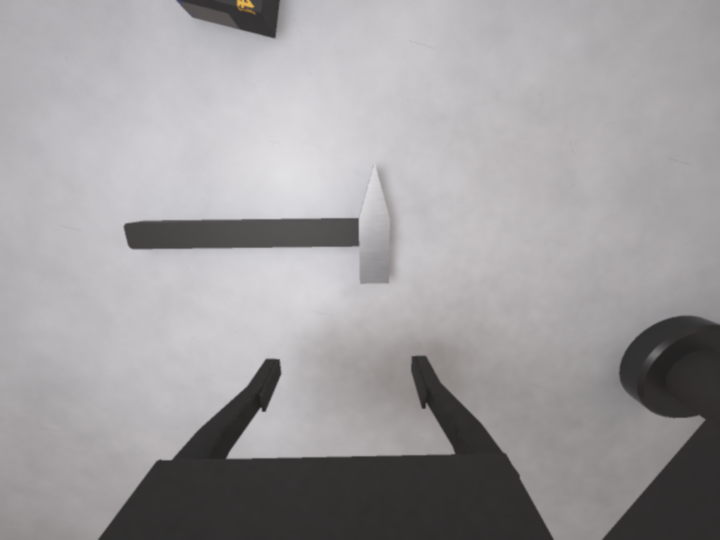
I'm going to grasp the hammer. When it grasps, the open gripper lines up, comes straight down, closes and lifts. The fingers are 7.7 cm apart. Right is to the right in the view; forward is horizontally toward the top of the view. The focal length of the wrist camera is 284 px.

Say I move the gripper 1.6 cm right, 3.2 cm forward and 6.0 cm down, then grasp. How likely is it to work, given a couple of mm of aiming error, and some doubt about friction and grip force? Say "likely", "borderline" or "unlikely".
likely
